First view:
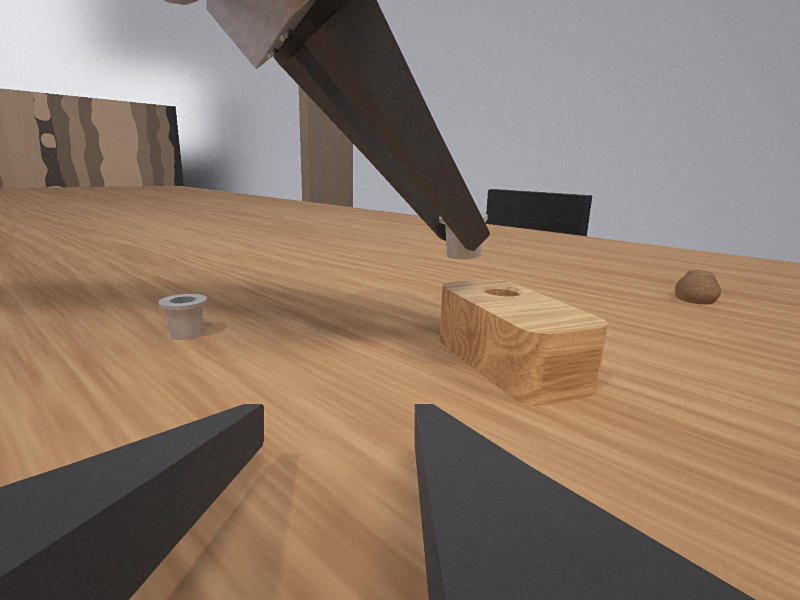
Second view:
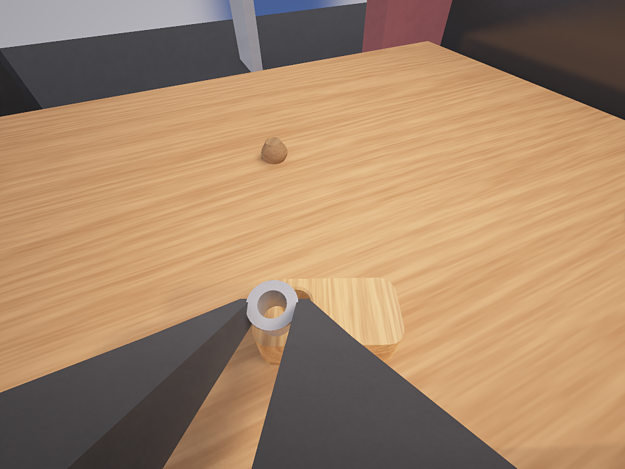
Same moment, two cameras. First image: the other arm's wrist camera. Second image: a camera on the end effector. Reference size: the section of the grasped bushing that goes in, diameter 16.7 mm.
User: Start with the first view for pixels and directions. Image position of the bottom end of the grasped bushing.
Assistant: (463, 255)
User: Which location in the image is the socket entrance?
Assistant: (502, 290)
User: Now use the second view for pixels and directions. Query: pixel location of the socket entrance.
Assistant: (295, 301)
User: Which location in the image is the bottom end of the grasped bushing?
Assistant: (276, 318)
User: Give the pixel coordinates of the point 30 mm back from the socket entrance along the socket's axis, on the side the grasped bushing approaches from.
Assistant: (292, 271)
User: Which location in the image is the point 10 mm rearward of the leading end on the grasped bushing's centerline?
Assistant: (274, 311)
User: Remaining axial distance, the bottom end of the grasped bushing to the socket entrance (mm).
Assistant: 17.4 mm
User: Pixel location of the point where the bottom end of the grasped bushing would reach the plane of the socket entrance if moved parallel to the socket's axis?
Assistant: (280, 333)
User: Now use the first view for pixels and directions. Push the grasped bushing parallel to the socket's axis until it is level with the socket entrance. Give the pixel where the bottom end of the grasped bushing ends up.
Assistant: (461, 289)
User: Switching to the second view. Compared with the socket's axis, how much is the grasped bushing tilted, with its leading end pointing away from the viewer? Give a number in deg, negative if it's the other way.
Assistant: 7
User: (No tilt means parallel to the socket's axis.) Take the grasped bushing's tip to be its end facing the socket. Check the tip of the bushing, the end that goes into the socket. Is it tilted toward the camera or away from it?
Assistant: Away from it
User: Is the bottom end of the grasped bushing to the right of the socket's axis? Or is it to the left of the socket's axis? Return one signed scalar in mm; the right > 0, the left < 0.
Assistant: -11.4
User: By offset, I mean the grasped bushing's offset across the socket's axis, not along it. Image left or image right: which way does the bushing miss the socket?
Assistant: Image left
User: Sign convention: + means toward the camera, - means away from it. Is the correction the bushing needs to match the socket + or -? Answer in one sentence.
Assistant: The correction is -.
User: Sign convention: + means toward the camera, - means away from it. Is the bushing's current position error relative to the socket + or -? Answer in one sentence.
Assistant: The error is +.
